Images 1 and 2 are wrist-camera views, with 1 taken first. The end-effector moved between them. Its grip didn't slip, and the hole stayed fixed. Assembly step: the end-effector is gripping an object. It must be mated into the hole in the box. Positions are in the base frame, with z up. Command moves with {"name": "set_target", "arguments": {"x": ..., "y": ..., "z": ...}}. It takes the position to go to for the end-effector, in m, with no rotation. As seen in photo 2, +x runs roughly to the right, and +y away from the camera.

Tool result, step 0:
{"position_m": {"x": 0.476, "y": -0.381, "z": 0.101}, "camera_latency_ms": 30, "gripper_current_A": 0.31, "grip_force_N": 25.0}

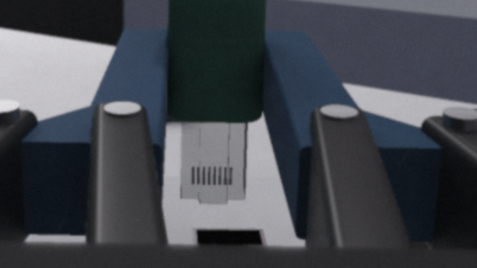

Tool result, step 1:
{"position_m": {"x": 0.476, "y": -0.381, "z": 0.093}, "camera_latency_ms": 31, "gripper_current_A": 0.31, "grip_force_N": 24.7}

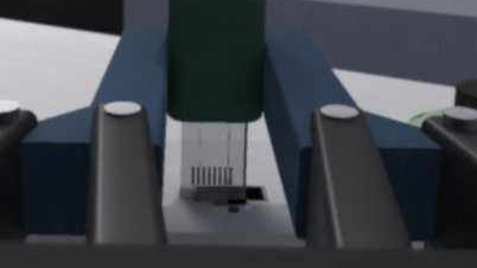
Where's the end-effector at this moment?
{"x": 0.476, "y": -0.381, "z": 0.093}
